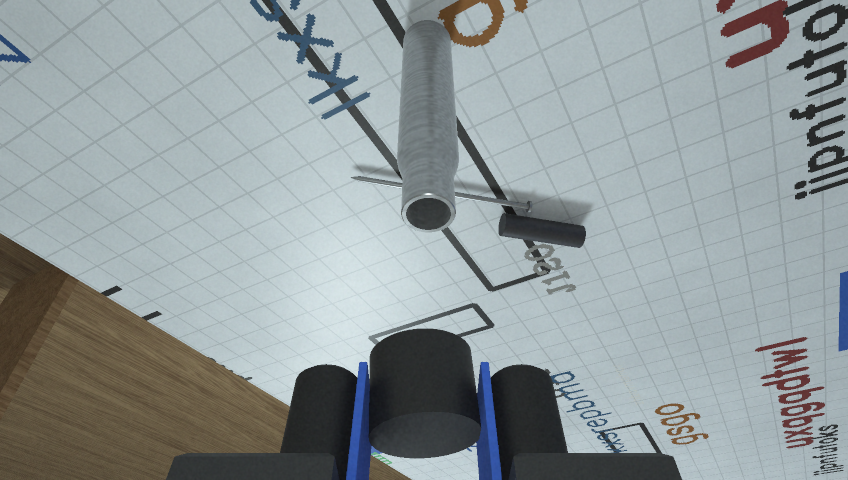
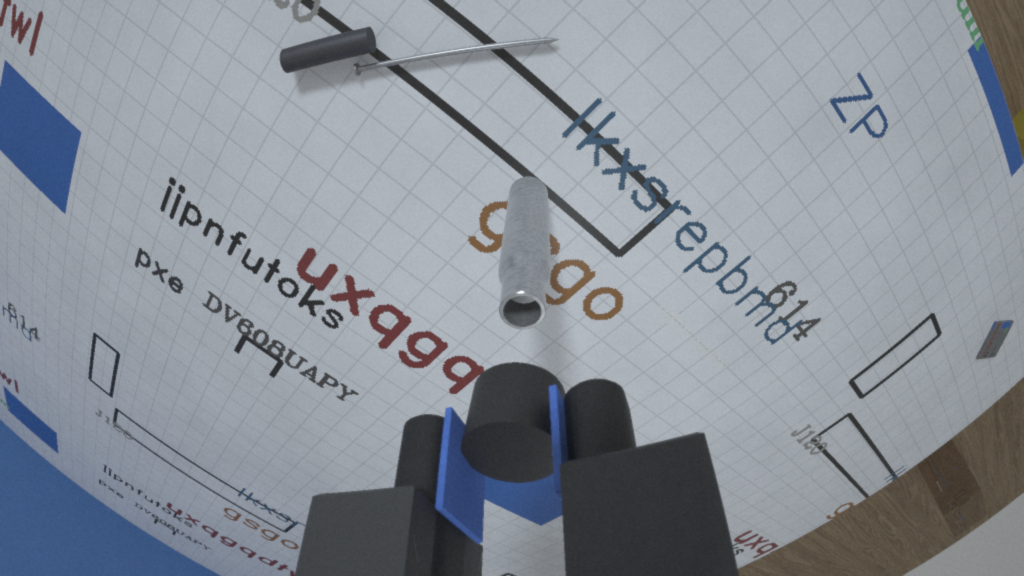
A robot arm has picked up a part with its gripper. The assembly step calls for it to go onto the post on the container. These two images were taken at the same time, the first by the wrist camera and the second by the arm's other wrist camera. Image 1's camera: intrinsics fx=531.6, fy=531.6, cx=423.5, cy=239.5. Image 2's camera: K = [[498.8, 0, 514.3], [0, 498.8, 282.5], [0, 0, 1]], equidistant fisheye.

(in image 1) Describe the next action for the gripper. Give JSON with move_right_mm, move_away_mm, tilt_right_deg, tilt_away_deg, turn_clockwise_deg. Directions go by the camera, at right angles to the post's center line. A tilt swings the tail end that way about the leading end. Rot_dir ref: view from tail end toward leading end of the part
{"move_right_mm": 1.7, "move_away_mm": -3.4, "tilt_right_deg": -3, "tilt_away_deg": 0, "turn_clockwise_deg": 0}
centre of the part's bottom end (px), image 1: [420, 355]
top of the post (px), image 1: [428, 214]
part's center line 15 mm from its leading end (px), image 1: [425, 433]
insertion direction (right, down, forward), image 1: [0.00, -0.74, 0.68]
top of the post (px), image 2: [522, 311]
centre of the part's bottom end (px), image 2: [519, 394]
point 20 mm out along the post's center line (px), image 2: [519, 361]
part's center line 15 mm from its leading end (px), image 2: [511, 452]
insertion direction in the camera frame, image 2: [0.04, -0.54, 0.84]
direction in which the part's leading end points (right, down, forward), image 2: [0.10, -0.56, 0.83]
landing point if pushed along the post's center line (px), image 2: [524, 300]
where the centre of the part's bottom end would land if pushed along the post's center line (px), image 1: [421, 224]
